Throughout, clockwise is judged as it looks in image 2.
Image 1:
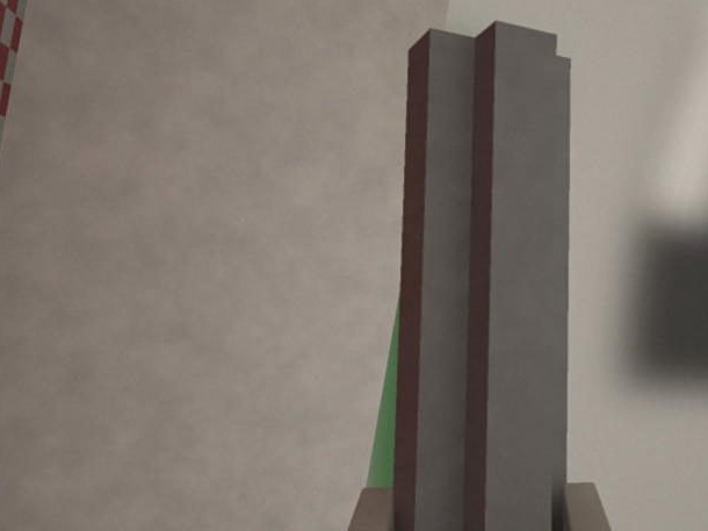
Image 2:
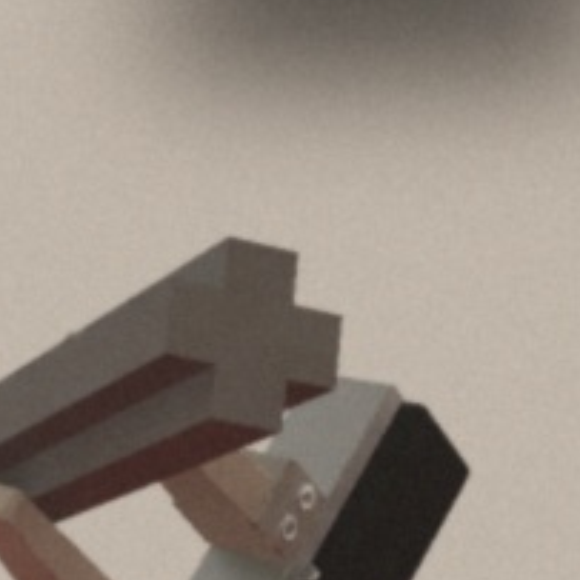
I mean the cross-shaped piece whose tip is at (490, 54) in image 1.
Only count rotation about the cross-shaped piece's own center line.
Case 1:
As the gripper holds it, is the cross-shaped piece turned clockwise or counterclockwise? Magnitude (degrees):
Counterclockwise, 25°
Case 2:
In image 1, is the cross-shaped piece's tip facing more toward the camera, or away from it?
Away
